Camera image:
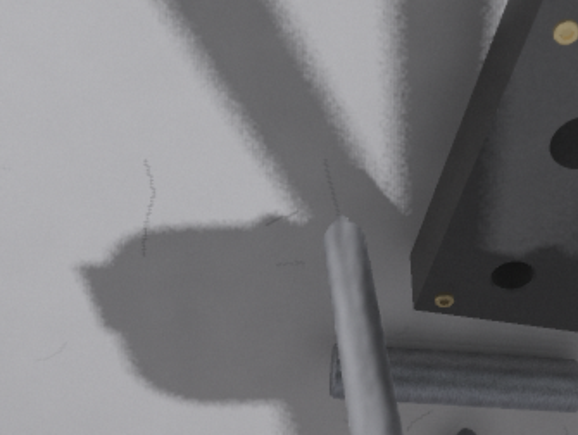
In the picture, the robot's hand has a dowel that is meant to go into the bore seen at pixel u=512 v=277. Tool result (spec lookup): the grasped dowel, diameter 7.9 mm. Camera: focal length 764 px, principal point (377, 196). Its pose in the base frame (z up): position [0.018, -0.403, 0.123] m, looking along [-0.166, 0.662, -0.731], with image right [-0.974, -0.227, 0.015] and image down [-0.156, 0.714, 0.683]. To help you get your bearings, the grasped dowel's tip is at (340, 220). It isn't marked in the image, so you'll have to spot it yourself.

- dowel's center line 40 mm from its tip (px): (372, 409)
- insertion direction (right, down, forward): [-0.02, -0.68, 0.73]
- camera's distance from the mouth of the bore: 16.5 cm
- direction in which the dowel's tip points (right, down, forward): [-0.16, -0.71, 0.69]
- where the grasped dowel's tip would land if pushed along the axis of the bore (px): (340, 210)
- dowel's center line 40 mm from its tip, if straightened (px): (335, 405)
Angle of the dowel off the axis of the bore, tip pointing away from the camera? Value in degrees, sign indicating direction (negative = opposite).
-3.8
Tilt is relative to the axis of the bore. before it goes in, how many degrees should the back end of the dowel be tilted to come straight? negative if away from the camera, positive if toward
+3.8°
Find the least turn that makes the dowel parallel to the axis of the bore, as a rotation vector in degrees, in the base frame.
[1, 9, 0]
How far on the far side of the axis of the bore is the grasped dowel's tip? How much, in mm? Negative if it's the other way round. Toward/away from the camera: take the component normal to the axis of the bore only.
-24
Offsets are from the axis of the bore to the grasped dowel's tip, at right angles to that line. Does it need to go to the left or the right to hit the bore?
right
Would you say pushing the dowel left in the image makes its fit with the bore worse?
Yes
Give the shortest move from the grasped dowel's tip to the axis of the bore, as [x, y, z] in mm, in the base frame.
[-39.4, 11.5, 0.0]
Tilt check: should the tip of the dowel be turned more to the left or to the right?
right
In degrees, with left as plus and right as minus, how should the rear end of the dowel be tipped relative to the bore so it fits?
+7.7°
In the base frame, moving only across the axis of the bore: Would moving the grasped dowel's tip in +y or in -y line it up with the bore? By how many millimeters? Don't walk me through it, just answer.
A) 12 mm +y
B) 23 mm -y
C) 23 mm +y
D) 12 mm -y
A
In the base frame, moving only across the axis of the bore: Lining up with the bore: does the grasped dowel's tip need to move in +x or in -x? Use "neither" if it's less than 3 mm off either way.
-x
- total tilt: 8.6°
